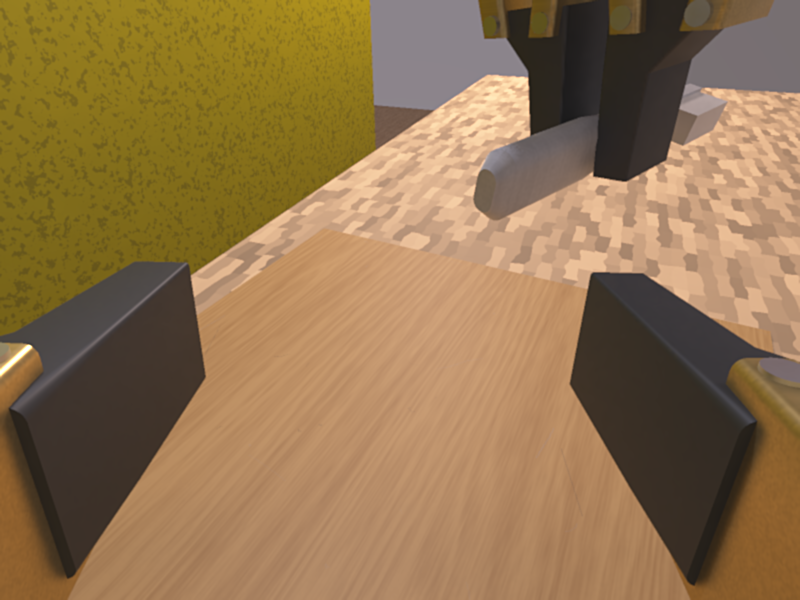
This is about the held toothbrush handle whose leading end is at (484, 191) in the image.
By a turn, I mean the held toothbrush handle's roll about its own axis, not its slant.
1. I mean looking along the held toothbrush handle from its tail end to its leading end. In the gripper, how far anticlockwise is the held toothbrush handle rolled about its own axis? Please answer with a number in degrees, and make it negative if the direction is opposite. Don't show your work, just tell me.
16
